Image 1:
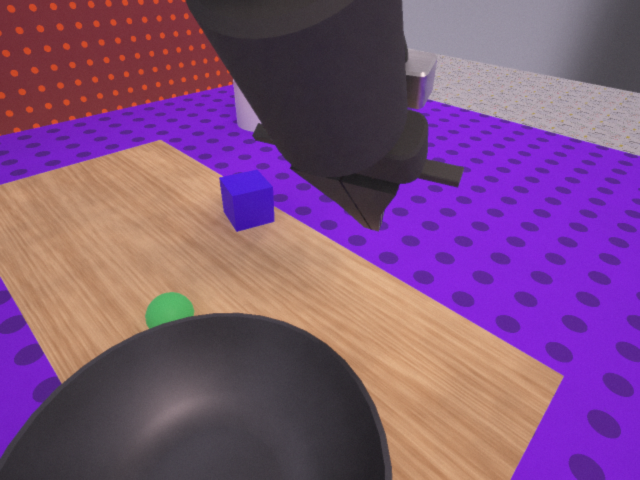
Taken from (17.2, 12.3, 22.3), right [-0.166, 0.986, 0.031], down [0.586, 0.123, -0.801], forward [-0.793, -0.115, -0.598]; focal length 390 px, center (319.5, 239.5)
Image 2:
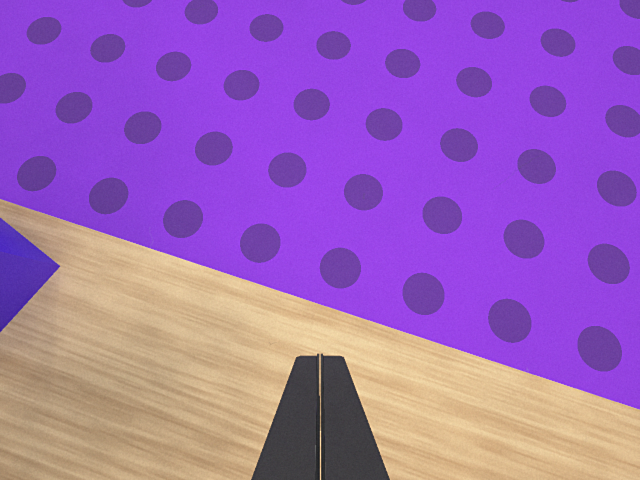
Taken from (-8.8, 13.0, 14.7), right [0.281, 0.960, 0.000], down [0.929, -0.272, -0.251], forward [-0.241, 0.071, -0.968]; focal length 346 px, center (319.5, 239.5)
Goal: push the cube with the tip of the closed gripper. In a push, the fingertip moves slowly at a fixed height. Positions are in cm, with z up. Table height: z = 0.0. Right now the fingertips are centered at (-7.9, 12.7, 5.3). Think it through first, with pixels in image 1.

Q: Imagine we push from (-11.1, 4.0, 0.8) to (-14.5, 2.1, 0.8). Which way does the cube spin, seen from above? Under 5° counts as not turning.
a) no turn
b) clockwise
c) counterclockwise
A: Center of mass: (247, 199)
Path: (275, 235) to (265, 213)
Looking along the push, its line passes 1.6 cm right of the center of mass.
Pushing on the right turns it counterclockwise.
Answer: c
